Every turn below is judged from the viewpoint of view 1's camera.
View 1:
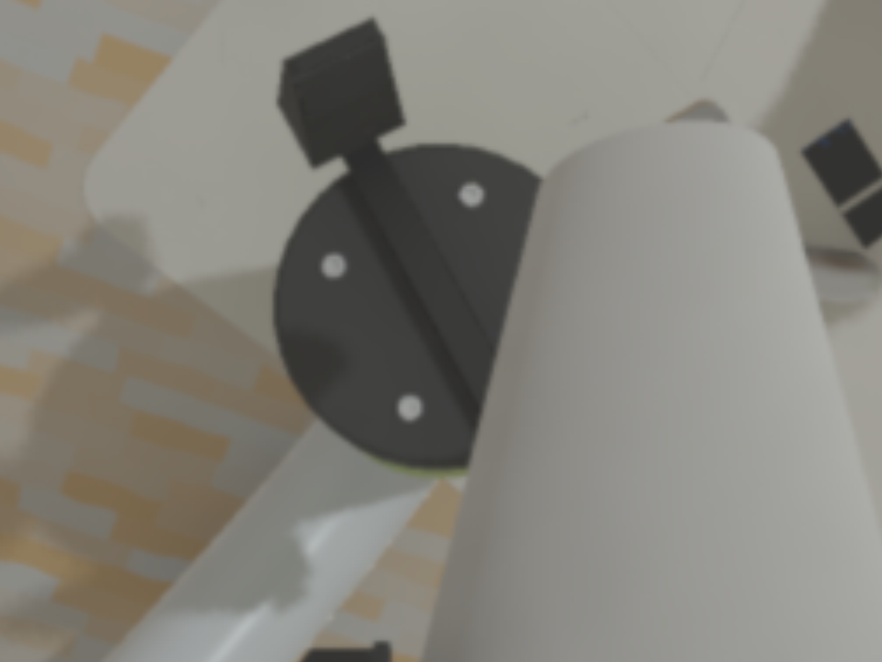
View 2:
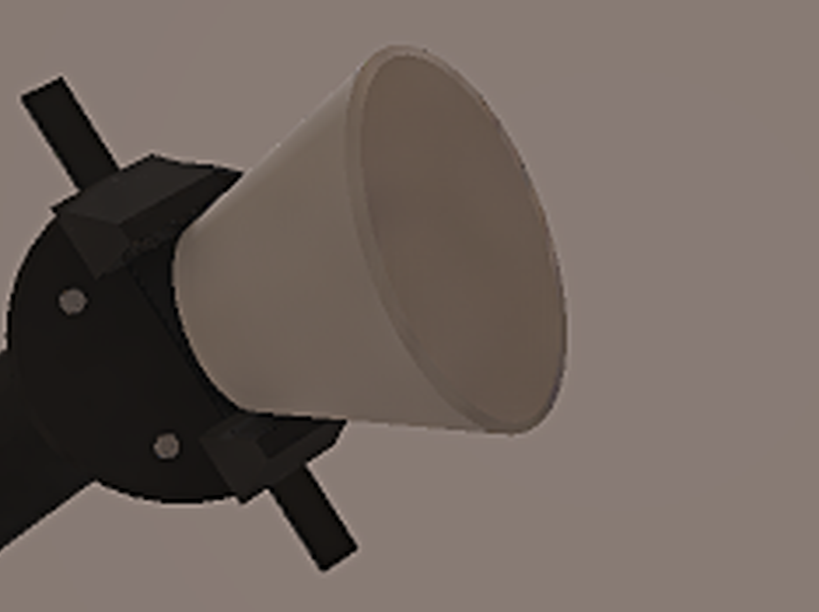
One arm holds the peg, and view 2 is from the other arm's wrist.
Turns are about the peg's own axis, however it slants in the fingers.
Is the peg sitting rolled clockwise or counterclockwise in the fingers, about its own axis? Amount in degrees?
Counterclockwise, 11 degrees
